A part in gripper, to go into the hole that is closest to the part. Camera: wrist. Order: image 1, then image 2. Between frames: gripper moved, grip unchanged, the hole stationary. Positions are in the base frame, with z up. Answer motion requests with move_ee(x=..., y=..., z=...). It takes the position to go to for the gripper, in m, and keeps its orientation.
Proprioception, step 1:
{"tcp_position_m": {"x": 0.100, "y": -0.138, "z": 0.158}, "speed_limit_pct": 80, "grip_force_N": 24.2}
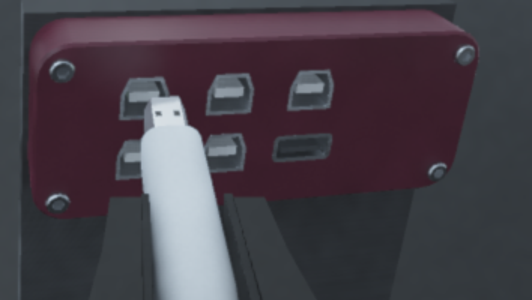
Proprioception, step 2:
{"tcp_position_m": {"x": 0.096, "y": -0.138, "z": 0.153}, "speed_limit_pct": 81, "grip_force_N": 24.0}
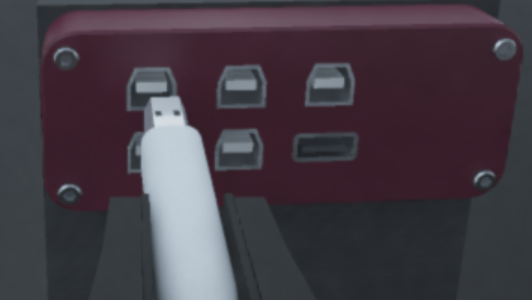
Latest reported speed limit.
81%
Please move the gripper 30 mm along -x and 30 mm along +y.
move_ee(x=0.066, y=-0.108, z=0.153)
